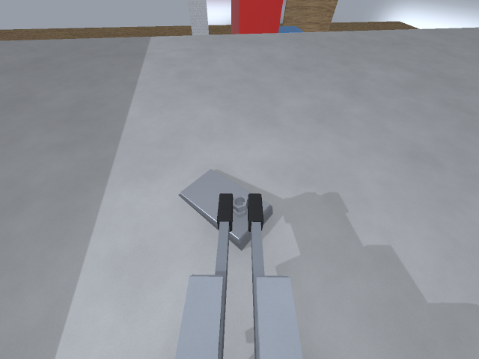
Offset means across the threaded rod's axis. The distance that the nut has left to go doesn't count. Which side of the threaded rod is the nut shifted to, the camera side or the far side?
The camera side, 8.2 mm.

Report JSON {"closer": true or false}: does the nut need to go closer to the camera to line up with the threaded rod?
{"closer": false}

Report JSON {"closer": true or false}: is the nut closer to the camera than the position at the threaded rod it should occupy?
{"closer": true}

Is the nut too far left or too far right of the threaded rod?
right

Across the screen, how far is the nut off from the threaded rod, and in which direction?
1.2 mm to the right

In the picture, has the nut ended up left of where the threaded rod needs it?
No
